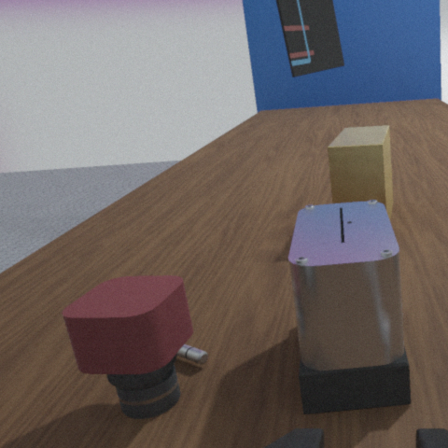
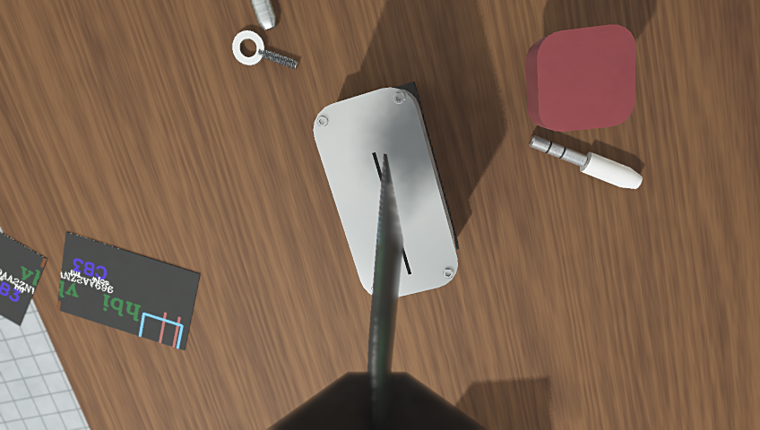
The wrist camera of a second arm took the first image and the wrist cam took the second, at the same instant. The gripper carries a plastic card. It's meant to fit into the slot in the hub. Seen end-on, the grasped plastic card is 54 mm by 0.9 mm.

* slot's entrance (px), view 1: [341, 223]
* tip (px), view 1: [321, 71]
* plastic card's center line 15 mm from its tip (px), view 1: [313, 31]
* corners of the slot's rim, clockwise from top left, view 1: [339, 208], [342, 208], [344, 242], [341, 242]
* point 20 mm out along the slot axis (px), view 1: [338, 180]
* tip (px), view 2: [377, 249]
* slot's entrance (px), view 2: [392, 215]
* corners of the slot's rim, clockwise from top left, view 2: [372, 155], [376, 154], [411, 272], [407, 272]
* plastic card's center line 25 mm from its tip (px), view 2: [377, 280]
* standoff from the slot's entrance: 67 mm
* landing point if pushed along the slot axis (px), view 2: [394, 199]
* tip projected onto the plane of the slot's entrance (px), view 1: [335, 228]
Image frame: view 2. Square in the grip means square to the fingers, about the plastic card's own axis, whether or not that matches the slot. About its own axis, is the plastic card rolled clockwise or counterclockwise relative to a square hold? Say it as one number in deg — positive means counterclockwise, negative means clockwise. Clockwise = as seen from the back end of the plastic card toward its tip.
-4
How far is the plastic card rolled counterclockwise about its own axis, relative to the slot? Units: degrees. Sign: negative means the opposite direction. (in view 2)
-21
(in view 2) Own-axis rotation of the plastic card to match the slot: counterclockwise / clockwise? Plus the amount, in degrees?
21° counterclockwise
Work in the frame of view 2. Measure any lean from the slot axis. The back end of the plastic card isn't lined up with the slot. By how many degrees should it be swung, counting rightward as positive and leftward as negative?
-6°
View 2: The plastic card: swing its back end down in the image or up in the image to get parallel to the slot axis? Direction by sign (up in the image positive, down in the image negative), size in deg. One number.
-1
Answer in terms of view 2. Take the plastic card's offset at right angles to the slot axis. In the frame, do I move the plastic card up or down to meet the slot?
down
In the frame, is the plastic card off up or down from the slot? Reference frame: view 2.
up
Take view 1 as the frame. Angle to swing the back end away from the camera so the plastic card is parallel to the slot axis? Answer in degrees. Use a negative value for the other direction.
-1
